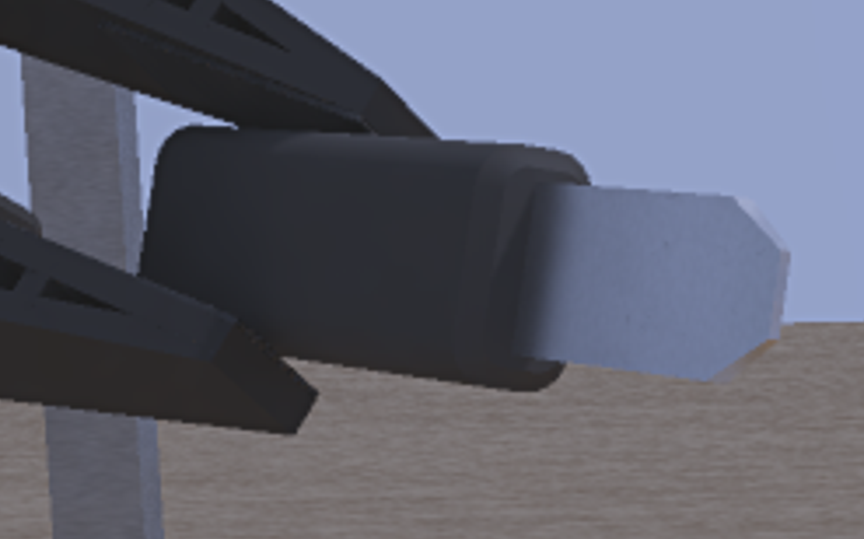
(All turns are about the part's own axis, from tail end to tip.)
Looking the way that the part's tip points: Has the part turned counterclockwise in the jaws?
No

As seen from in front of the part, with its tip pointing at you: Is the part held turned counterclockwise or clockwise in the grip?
Counterclockwise

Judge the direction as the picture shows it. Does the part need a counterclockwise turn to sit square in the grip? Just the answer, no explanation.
No

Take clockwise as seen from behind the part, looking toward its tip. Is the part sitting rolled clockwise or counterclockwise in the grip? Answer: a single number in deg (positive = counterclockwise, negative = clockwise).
-24

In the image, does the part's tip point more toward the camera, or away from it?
Toward
